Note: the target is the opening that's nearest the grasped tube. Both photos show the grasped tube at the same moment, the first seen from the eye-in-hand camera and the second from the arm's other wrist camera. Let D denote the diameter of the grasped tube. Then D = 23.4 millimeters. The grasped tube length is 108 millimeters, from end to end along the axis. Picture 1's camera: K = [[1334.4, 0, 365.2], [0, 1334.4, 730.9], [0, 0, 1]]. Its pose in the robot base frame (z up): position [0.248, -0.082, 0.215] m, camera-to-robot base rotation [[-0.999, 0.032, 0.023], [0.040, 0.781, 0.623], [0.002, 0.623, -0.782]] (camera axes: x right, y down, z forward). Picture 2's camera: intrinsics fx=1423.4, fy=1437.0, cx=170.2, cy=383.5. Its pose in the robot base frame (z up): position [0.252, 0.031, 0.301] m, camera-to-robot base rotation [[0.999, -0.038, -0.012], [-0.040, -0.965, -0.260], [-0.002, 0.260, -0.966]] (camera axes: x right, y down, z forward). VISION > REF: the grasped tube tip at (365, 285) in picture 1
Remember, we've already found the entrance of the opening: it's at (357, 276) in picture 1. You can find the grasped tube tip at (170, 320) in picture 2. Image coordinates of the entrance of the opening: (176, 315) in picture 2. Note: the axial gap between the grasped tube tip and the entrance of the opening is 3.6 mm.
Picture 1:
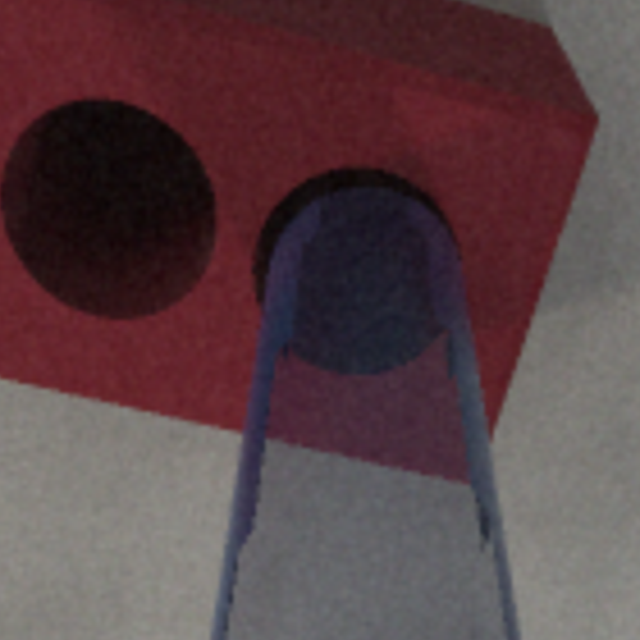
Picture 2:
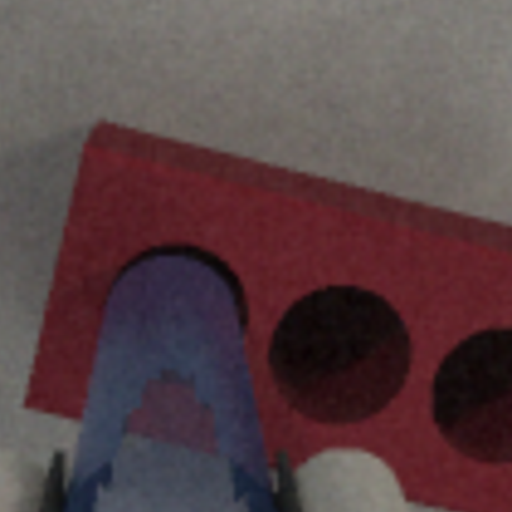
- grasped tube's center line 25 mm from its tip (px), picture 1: (365, 370)
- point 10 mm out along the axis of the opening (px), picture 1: (357, 306)
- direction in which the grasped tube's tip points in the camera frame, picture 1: [0.00, -0.62, 0.78]
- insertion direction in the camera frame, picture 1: [0.00, -0.62, 0.78]
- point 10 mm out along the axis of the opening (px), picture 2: (176, 327)
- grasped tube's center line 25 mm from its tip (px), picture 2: (170, 355)
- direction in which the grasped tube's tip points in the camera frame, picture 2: [0.00, -0.26, 0.97]
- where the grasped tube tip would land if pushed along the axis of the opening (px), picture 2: (170, 316)
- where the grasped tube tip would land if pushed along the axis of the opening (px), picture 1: (365, 274)
